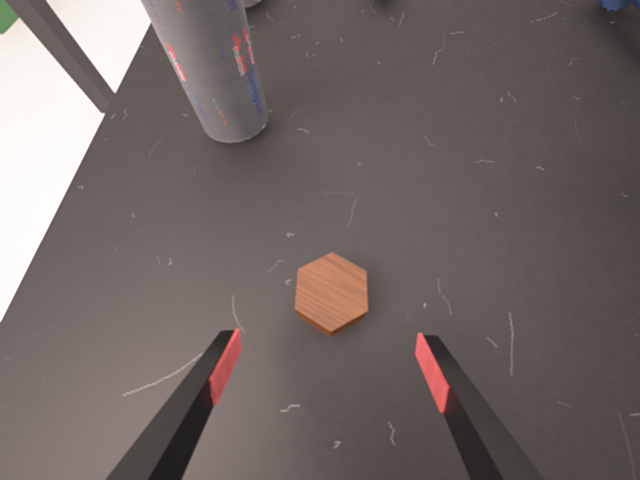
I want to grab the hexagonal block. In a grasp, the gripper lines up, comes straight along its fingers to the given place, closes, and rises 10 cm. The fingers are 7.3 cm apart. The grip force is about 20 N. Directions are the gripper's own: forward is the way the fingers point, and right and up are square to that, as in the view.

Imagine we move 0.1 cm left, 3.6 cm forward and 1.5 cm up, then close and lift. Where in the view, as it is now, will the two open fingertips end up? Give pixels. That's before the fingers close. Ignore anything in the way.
(258, 271) and (397, 273)

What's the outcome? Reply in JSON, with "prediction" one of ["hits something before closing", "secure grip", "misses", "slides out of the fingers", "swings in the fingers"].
{"prediction": "secure grip"}

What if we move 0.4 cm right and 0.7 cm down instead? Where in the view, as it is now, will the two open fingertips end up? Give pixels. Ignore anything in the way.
(250, 353) and (423, 358)

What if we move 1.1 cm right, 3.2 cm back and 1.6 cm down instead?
(247, 446) and (476, 455)
